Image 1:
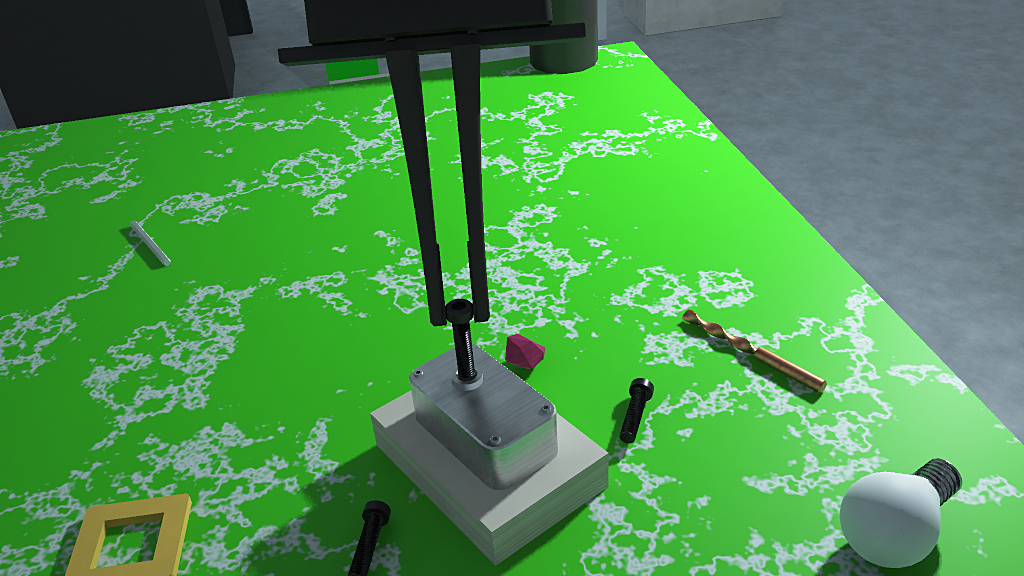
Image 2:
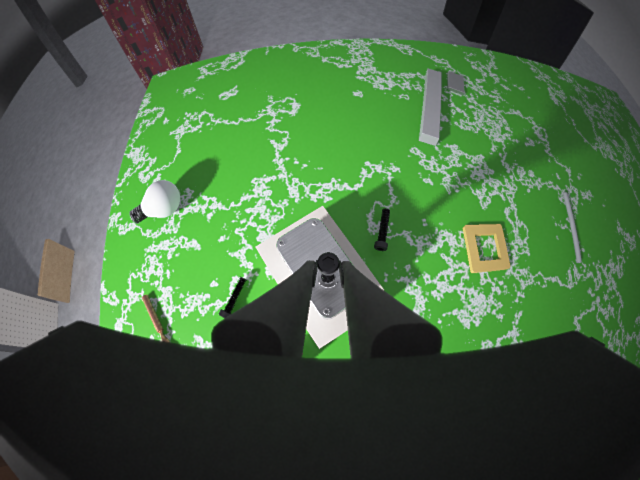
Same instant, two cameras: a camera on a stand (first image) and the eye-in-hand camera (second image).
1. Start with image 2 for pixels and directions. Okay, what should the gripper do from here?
It's lined up and straight, so push it straight in.
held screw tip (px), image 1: [466, 373]
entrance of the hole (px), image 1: [466, 374]
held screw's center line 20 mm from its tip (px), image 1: [462, 340]
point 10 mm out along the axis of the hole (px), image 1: [464, 357]
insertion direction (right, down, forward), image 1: [0.06, 0.81, 0.58]
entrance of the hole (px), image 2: [328, 276]
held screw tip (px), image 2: [328, 276]
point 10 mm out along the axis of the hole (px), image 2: [328, 273]
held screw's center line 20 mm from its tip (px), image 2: [328, 270]
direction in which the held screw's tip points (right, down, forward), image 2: [0.03, 0.34, 0.94]
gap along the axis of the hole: 0 mm
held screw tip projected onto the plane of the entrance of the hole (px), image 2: [328, 276]
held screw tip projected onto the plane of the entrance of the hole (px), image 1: [466, 374]
